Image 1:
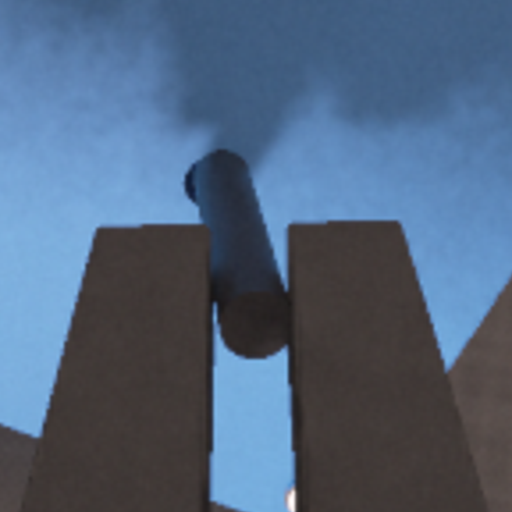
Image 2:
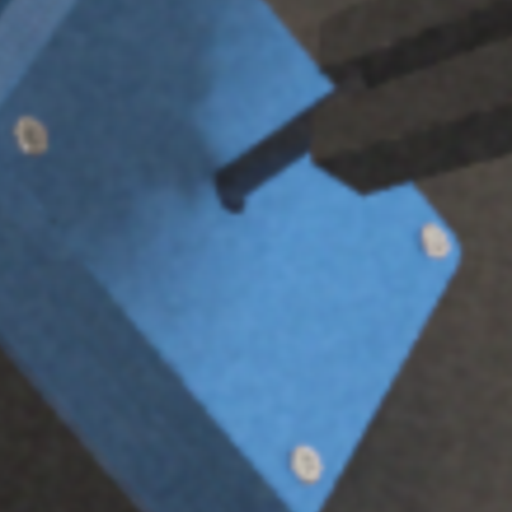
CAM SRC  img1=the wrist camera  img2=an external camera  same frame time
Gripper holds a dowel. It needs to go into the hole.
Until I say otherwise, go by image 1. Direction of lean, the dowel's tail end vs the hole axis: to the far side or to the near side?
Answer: Near side
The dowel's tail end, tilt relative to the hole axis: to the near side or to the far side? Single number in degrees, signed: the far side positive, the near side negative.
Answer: -7
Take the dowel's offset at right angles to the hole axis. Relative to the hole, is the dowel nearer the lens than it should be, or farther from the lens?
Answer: Nearer
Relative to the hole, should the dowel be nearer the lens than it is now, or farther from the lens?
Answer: Farther
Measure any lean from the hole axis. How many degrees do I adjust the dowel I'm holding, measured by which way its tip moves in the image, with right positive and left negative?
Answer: 4°
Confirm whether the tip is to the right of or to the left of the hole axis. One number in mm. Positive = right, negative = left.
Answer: 0.6
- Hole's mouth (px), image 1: (215, 184)
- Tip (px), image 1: (221, 176)
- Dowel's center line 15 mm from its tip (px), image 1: (236, 240)
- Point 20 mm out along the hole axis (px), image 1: (213, 307)
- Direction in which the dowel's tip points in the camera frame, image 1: [-0.07, -0.37, 0.93]
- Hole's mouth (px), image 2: (231, 194)
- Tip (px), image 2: (228, 185)
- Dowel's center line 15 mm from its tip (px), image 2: (302, 133)
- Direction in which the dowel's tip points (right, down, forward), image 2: [-0.58, 0.48, 0.66]
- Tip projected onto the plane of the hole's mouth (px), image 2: (225, 187)
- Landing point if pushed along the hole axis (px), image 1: (221, 174)
